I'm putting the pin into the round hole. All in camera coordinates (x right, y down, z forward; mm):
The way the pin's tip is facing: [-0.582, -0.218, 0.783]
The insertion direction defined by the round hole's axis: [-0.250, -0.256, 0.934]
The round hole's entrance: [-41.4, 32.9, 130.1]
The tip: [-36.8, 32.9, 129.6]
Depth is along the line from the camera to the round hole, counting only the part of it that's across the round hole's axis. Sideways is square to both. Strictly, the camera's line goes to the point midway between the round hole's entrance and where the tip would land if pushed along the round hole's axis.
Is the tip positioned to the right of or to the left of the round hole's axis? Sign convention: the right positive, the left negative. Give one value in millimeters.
4
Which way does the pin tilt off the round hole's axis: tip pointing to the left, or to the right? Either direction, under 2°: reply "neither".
Left
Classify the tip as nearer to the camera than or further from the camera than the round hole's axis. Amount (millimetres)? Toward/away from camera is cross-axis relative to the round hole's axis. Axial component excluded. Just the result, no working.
Nearer, 1 mm
